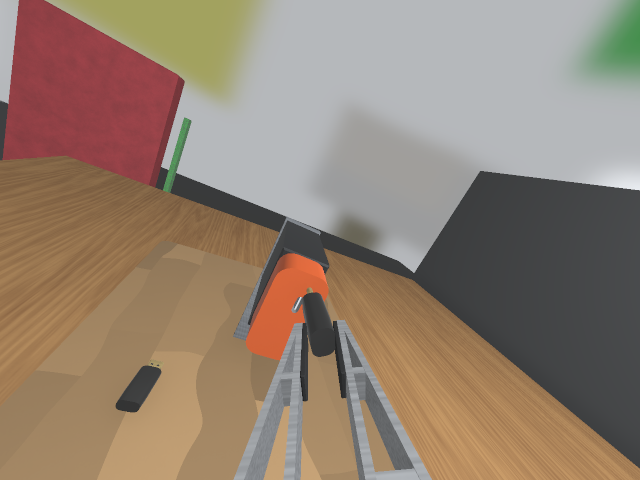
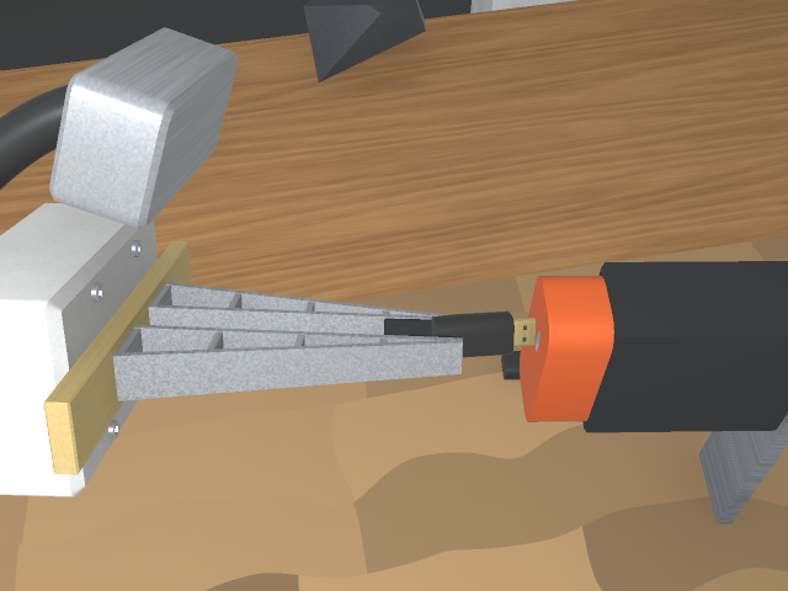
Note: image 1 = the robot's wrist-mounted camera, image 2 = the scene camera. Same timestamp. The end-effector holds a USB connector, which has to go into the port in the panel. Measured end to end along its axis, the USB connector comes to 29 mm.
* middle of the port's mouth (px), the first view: (297, 305)
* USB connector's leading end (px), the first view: (309, 295)
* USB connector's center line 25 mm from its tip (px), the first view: (321, 334)
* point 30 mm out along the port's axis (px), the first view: (298, 356)
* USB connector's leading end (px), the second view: (535, 331)
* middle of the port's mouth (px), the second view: (537, 341)
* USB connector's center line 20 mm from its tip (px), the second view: (464, 335)
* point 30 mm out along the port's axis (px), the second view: (434, 342)
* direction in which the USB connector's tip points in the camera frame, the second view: [0.99, -0.06, 0.11]
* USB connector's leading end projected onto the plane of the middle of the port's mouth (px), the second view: (542, 331)
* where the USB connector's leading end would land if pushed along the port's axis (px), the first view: (309, 292)

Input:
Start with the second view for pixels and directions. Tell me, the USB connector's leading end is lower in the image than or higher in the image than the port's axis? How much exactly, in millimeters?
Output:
higher, 2.8 mm

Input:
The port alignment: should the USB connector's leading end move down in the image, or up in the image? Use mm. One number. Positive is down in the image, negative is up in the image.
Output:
2.8

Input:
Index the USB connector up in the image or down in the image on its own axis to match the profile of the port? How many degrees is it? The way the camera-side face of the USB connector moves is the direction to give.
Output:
down, 29.1 degrees

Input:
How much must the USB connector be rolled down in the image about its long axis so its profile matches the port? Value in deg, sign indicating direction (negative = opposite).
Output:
29.1

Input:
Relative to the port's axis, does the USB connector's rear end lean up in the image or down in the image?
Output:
down

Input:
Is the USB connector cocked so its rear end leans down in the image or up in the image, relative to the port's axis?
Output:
down

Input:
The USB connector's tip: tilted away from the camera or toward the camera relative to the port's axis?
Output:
away

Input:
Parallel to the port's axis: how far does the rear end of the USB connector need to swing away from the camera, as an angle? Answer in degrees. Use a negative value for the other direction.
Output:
4.6

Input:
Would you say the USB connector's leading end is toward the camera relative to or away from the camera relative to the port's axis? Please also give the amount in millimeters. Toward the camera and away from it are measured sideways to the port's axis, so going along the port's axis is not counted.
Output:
toward, 7.8 mm

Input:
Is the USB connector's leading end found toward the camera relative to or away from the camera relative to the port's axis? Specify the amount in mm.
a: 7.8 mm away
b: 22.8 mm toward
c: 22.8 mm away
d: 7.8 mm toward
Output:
d

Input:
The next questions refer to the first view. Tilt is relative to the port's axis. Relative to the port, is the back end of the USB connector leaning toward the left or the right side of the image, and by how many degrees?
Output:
Toward the right side, 5.4 degrees

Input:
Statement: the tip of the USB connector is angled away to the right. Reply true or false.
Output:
false
